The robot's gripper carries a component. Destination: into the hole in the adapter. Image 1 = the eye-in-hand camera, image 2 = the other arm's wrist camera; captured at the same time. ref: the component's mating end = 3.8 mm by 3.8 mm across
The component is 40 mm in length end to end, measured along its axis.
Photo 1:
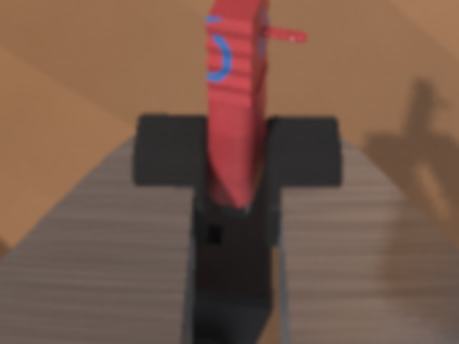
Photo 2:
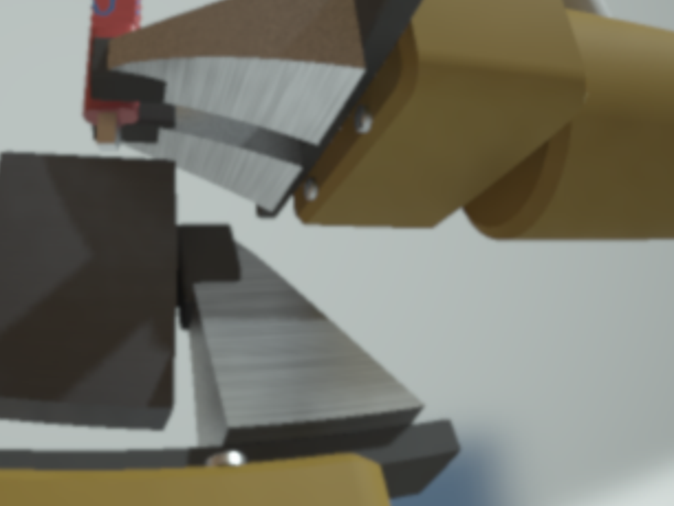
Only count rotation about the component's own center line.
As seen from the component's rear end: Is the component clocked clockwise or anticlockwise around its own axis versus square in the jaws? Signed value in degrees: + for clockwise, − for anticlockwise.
13
